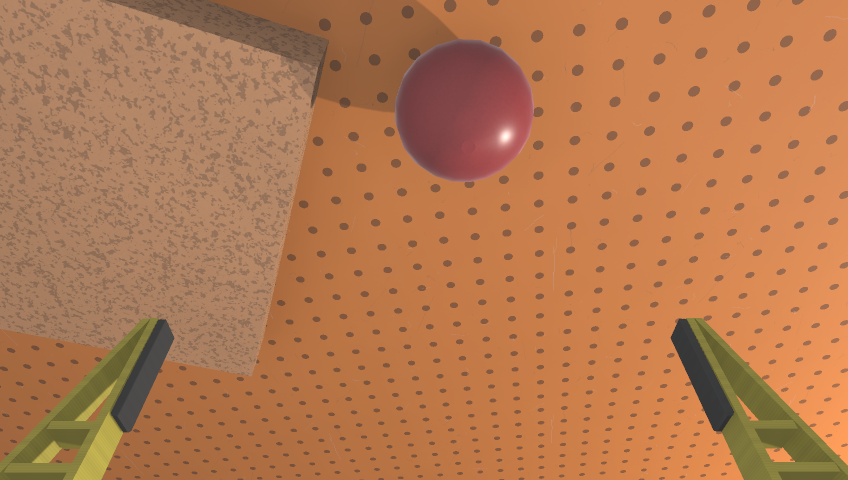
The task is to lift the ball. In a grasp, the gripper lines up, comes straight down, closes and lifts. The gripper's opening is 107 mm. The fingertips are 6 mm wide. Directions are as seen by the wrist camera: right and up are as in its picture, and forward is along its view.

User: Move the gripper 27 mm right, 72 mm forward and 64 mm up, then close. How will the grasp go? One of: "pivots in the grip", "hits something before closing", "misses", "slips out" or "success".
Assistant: success

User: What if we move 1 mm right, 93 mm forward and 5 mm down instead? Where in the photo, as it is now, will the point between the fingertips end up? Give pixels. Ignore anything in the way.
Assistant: [425, 301]

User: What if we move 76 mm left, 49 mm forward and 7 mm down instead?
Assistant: [173, 325]
